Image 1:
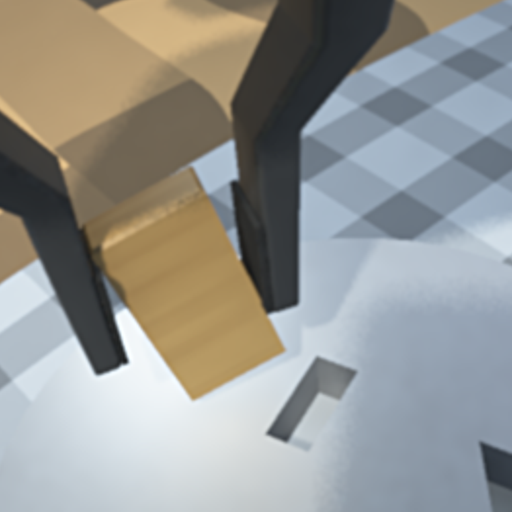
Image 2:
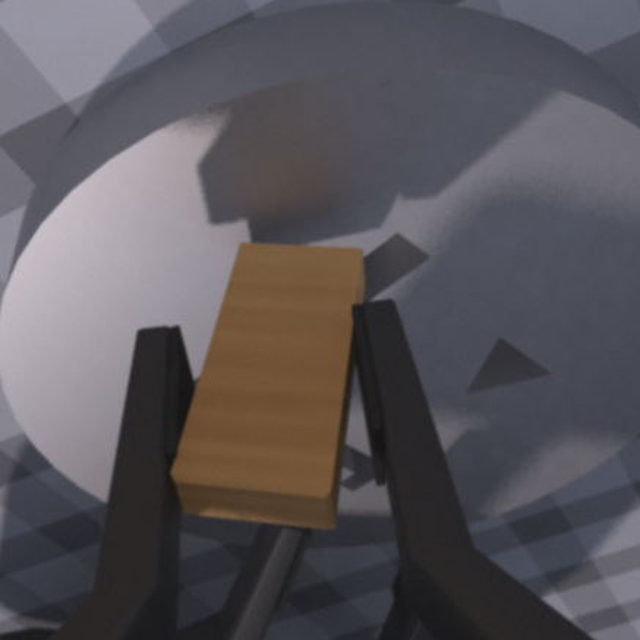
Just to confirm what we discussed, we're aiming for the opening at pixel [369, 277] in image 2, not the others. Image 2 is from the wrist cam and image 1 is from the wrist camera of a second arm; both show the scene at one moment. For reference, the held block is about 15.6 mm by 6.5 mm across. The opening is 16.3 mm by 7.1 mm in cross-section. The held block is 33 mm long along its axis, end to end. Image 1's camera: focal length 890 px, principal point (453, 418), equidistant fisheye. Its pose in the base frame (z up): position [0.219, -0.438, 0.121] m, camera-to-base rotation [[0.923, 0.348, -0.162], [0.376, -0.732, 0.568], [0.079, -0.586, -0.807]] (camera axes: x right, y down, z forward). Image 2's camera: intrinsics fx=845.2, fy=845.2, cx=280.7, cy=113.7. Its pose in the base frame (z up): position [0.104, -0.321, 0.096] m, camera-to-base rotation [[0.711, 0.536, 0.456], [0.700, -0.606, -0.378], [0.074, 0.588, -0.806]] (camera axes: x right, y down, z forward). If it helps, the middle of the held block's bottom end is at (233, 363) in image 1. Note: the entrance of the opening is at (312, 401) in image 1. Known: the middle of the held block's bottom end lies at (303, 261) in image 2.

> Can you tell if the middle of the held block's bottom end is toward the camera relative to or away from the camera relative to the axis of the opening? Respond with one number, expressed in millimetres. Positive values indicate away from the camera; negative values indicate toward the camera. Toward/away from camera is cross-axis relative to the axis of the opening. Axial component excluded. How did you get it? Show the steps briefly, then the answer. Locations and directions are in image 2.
Image 2: tip at (303, 261), opening at (369, 277)
Image 1: tip at (233, 363), opening at (312, 401)
Let g be the gap along the axis, d the offset away from image 2's camera, and s the offset to the right in image 2
s ≈ -8.3 mm
In image 2 it looks -3.6 mm out along the axis: 0.74 g + 0.67 d + 0.03 s = -3.6
In image 1 it looks 6.6 mm out along the axis: 0.6 g - 0.74 d + 0.31 s = 6.6
Solving: g = 3.9 mm, d = -9.3 mm
Final answer: -9.3
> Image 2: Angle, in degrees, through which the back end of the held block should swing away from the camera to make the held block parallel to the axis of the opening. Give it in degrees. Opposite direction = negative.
3
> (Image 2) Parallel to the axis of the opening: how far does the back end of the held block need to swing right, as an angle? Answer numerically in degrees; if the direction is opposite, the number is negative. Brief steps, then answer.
Tip at (303, 261)
30 mm back along its center line: (258, 474)
If it were straight, that would be at (331, 479)
The difference has a component of 70.7 px left
At about 10.0 px/mm, that's 70.7 / 10.0 = 7.1 mm
Its back end leans asin(7.1 / 30) = 14° that way, so its tip points right
Final answer: 14
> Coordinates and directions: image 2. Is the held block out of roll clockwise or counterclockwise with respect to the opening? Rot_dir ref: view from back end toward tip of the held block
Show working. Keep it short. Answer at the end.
Across its tip, its midline runs from (248, 258) to (360, 263)
Matched to the opening, that would run from (264, 284) to (344, 236)
So it's rolled about 40° clockwise
Final answer: Clockwise
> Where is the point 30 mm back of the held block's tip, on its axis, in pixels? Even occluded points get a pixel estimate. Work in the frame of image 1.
(151, 225)
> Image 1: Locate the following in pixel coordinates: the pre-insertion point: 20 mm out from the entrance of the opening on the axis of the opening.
(305, 309)
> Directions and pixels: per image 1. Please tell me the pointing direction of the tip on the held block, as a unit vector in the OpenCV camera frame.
[0.15, 0.52, 0.84]
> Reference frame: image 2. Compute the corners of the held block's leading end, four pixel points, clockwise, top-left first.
(245, 242), (359, 248), (361, 279), (250, 273)
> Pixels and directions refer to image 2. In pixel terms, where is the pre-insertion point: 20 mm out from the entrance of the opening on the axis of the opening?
(396, 402)
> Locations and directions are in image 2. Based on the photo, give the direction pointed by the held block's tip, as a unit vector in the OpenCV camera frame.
[0.17, -0.57, 0.81]
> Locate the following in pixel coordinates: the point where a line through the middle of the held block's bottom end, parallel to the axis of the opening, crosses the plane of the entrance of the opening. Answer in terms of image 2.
(300, 240)
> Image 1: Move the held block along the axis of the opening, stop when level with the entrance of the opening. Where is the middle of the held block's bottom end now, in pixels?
(236, 379)
